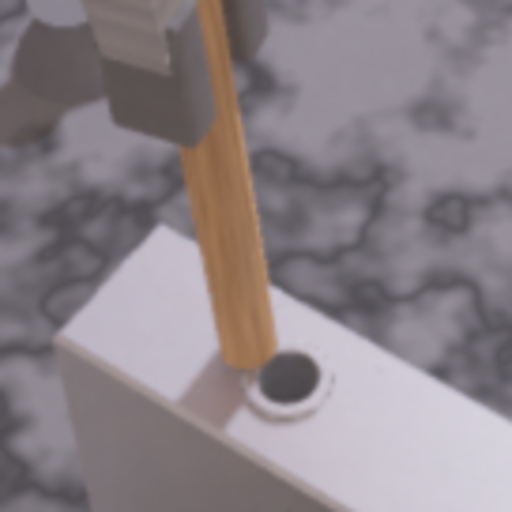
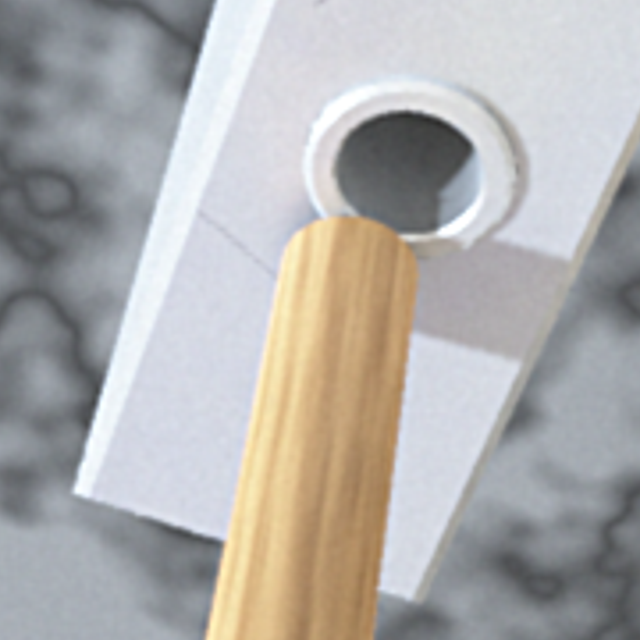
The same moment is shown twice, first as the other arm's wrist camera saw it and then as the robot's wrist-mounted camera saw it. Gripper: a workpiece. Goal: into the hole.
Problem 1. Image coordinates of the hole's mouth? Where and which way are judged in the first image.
[288, 376]
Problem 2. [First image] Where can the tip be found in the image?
[248, 344]
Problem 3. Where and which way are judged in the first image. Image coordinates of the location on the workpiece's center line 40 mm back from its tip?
[211, 142]
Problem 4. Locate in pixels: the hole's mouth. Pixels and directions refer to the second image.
[409, 176]
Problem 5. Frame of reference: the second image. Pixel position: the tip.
[350, 272]
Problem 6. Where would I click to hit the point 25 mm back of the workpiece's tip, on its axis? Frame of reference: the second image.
[299, 587]
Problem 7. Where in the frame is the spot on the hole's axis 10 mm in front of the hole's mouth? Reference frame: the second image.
[393, 282]
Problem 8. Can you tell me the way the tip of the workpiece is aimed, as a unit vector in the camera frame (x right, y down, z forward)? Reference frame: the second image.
[0.05, -0.53, 0.84]
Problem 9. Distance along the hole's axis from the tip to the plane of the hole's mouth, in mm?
0.3 mm
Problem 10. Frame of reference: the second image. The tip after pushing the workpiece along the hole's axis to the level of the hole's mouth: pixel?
[350, 269]
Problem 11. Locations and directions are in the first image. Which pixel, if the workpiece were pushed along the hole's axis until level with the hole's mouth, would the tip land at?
[248, 345]
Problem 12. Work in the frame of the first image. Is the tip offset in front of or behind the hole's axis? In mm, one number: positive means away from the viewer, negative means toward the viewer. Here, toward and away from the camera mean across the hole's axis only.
5.5
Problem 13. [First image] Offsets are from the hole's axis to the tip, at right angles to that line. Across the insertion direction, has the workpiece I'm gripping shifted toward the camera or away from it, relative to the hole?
It has shifted away from the camera.
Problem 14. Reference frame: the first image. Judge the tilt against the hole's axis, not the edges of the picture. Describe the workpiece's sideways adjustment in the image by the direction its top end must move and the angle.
Right, 2°
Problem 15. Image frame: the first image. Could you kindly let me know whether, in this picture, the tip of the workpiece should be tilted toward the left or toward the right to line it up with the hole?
The tip should be tilted toward the left.
